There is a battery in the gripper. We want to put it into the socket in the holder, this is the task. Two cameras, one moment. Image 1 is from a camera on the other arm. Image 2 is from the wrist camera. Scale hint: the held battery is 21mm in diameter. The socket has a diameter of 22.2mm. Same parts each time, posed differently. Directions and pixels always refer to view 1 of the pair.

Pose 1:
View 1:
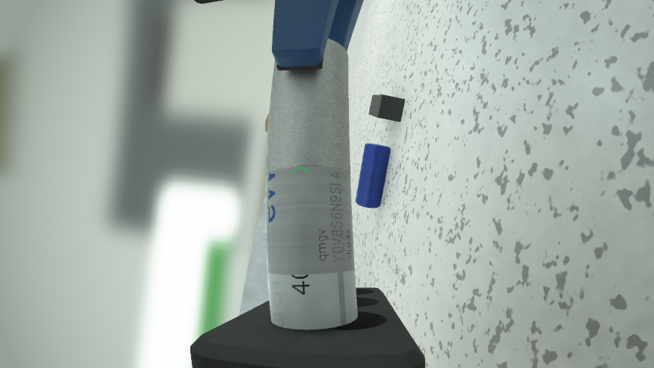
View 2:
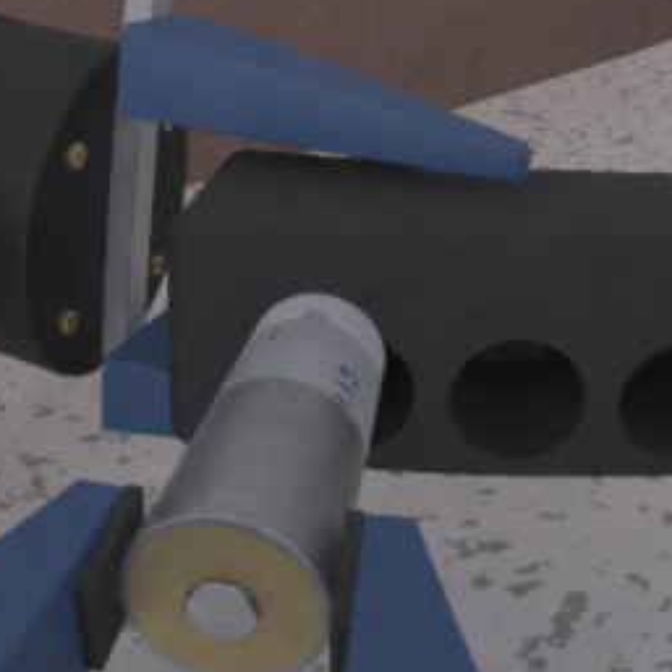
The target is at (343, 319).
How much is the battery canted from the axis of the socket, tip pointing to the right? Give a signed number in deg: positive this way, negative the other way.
3
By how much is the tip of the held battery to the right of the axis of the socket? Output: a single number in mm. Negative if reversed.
-7.1
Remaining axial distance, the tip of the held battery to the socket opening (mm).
0.8 mm

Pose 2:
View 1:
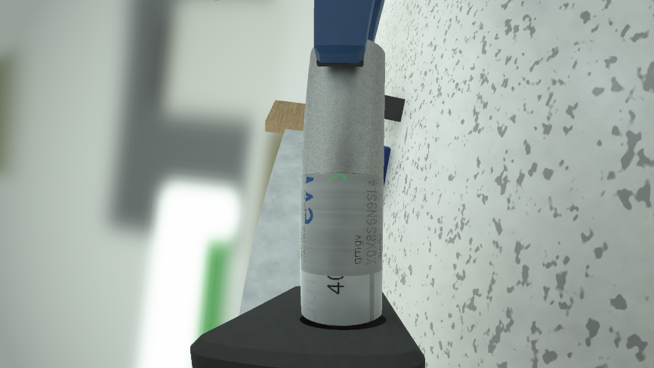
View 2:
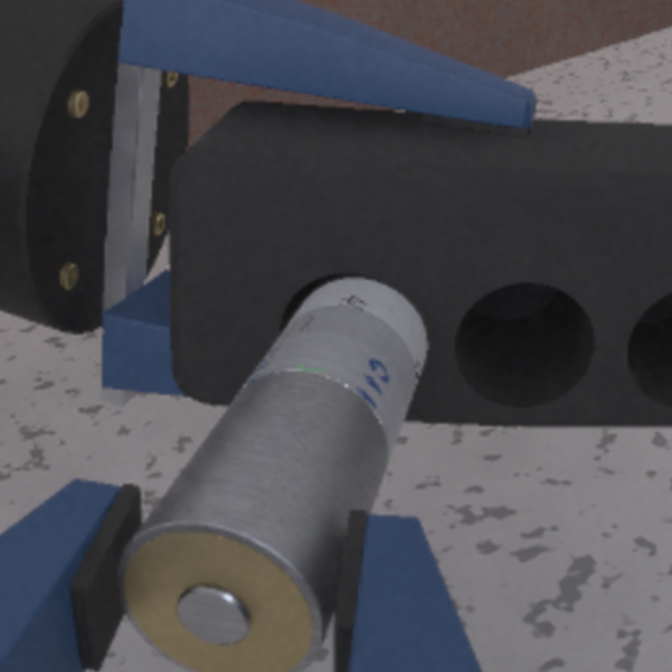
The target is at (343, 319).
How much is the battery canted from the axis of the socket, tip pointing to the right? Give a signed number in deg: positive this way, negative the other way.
0
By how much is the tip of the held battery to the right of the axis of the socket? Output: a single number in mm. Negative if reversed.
-0.3
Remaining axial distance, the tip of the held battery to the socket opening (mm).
1.4 mm

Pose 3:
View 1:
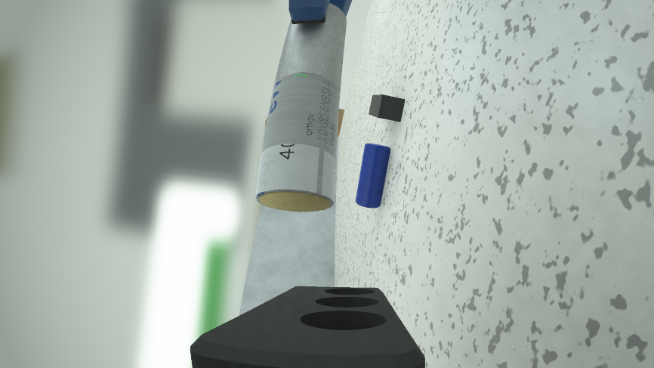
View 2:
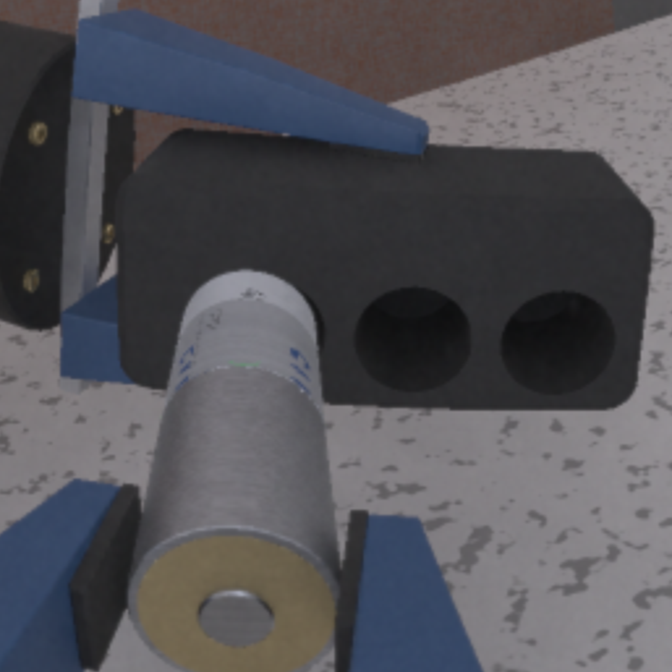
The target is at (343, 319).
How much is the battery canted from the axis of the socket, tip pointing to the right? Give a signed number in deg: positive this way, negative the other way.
-1
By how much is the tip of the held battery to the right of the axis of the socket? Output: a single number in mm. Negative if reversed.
-12.9
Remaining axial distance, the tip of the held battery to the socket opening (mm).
29.8 mm

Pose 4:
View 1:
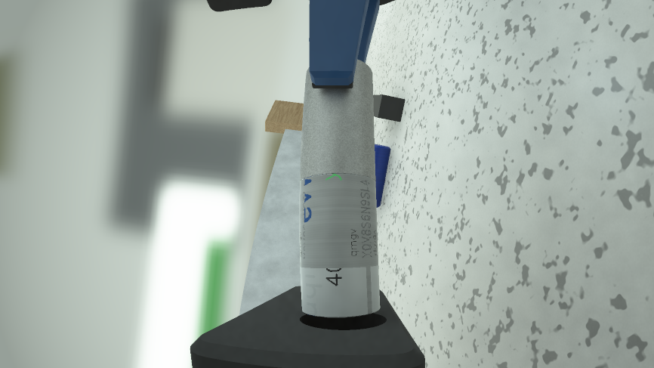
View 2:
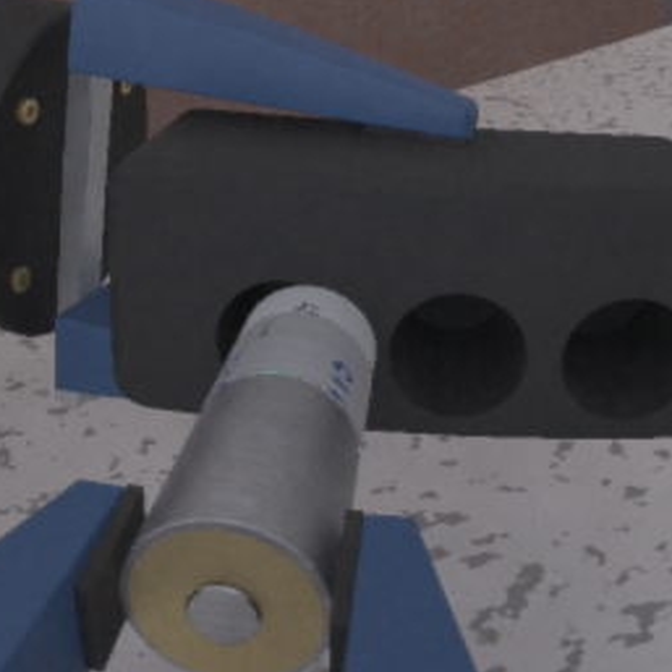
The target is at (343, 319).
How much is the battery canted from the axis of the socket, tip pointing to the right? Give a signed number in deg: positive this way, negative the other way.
2
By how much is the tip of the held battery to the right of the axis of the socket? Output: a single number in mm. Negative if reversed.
-0.5
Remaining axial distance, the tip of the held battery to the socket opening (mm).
1.5 mm

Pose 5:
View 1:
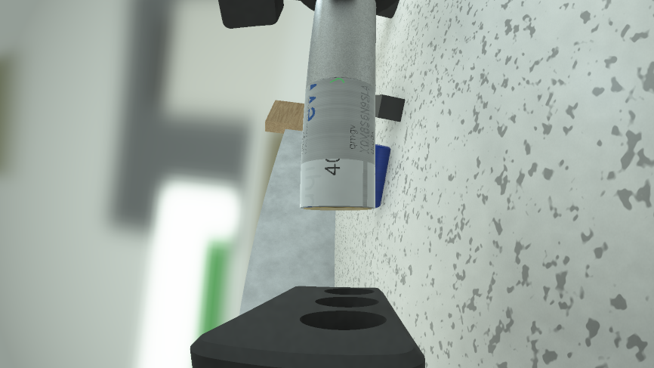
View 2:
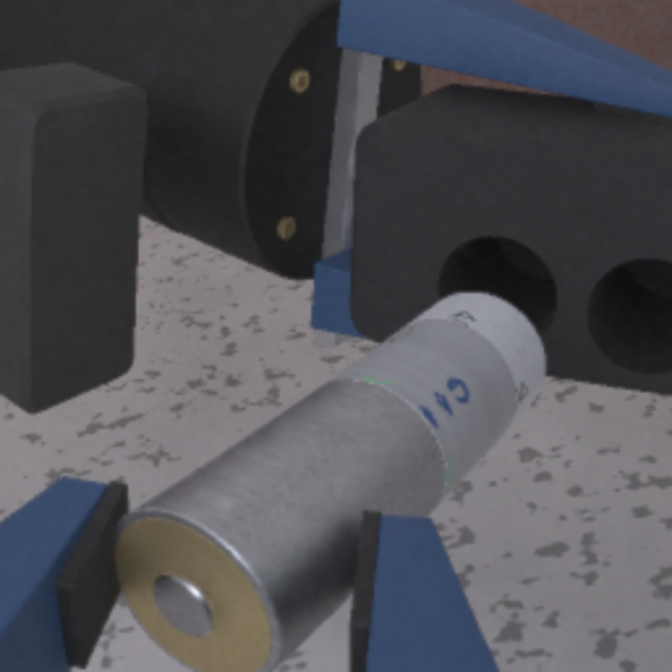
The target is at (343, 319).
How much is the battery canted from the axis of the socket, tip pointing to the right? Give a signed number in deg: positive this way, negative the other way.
1
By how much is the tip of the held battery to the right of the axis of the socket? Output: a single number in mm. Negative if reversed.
-1.6
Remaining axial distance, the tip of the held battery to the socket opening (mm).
29.2 mm

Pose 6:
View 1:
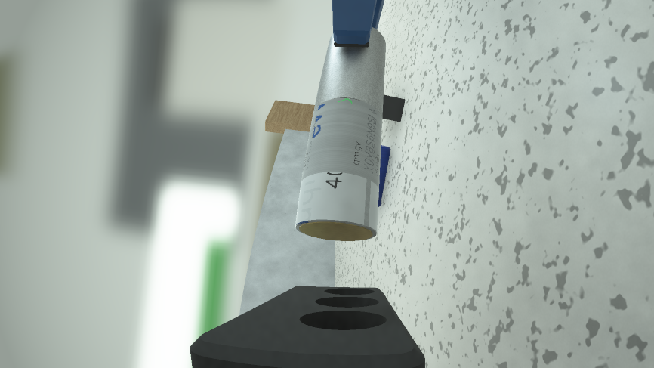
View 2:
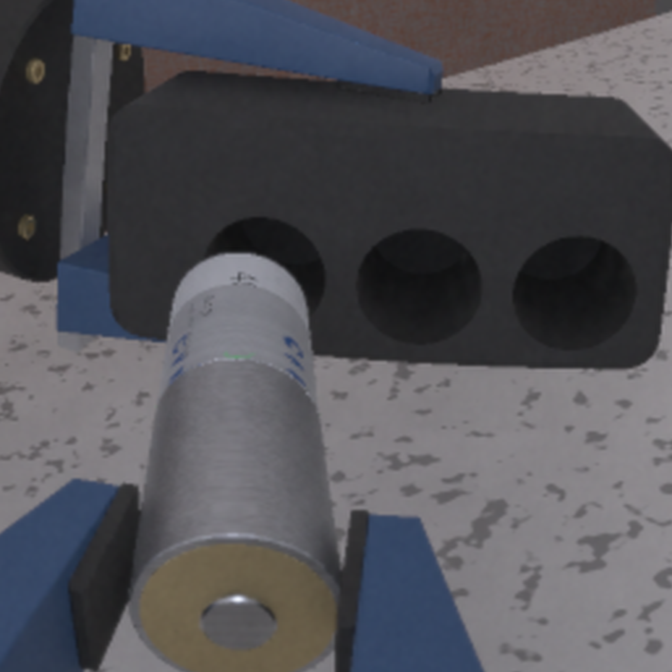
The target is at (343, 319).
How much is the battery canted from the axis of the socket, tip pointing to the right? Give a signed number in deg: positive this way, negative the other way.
-4
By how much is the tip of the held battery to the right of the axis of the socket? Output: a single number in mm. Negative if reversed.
-1.9
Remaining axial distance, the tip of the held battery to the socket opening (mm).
22.2 mm
